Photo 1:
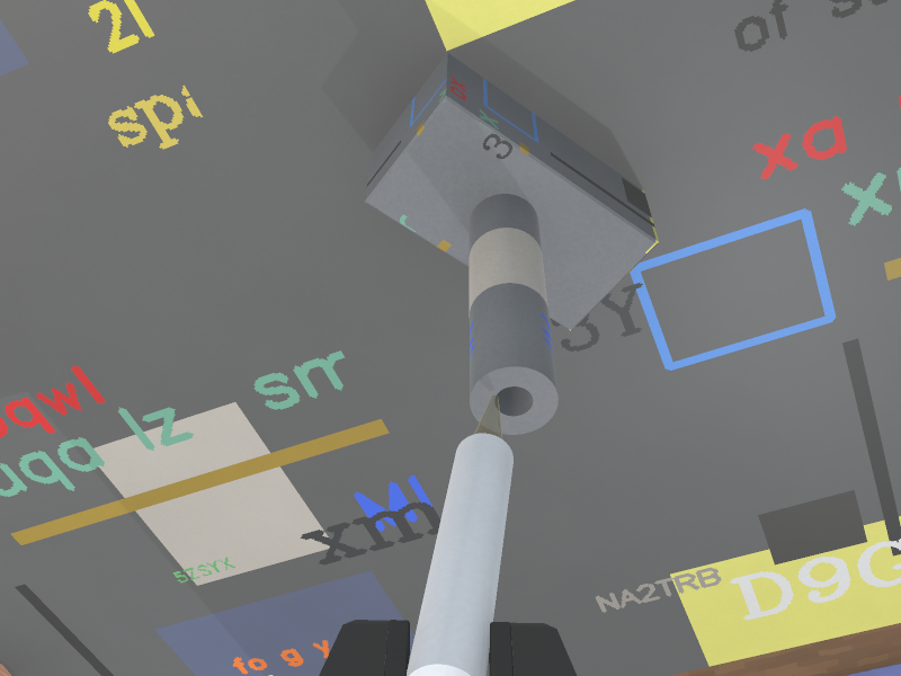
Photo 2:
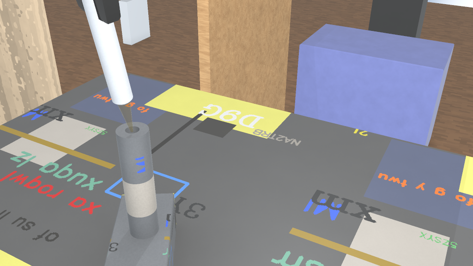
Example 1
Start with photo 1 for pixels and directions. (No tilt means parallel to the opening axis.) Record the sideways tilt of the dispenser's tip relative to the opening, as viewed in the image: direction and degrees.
Right, 6°
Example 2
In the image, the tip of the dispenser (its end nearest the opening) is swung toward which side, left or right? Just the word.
right
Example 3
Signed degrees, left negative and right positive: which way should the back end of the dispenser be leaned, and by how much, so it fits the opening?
+6°
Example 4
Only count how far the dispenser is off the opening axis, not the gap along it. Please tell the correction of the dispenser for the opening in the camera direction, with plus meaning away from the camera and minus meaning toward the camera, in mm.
+2 mm
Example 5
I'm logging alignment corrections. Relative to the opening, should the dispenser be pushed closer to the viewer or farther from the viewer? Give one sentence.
It should be pushed farther from the viewer.
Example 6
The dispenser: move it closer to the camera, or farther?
Farther
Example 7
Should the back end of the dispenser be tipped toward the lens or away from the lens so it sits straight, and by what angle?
Away from the lens, 11°
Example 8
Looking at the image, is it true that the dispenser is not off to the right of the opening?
Yes
